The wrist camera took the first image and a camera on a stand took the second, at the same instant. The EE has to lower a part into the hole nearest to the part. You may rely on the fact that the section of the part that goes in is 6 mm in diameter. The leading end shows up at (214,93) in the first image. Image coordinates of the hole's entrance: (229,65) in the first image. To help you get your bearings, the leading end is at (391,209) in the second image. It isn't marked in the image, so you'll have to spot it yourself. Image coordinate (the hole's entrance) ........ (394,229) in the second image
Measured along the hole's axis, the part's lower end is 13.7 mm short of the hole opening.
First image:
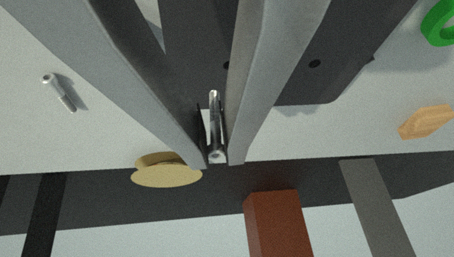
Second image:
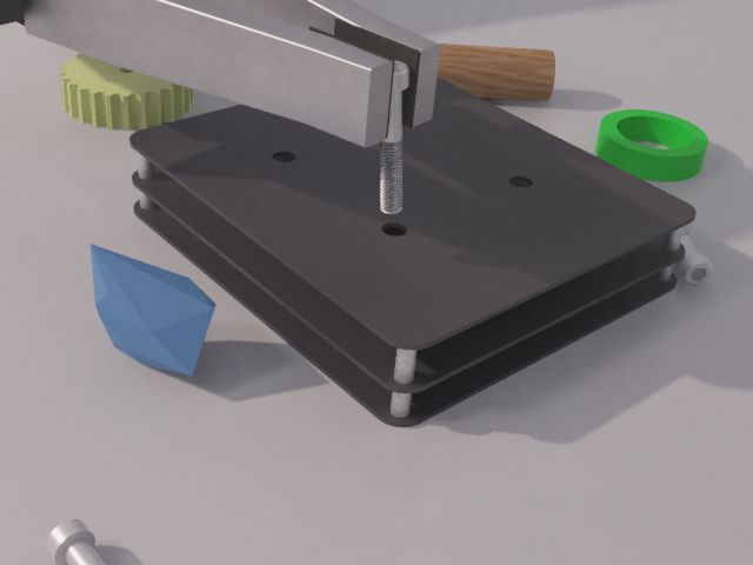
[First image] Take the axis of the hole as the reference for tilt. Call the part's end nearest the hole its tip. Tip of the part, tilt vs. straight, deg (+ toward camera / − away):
-4°

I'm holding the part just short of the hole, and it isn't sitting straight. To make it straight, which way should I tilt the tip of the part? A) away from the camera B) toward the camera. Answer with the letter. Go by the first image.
B

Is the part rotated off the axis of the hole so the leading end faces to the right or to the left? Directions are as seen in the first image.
Right

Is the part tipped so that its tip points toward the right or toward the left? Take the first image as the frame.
Its tip points toward the right.

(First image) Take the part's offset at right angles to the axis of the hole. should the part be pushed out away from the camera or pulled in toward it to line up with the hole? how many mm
pulled in toward the camera, 6.3 mm

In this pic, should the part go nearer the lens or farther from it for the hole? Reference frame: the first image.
Nearer
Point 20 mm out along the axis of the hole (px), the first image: (233,92)
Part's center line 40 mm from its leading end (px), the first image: (216,154)
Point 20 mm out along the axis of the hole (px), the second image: (400,167)
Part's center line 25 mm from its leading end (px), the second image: (390,124)
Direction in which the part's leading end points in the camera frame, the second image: [0.01, 0.83, 0.56]
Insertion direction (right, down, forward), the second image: [-0.08, 0.83, 0.55]
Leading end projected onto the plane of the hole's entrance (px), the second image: (387,252)
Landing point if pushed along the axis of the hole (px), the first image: (212,75)
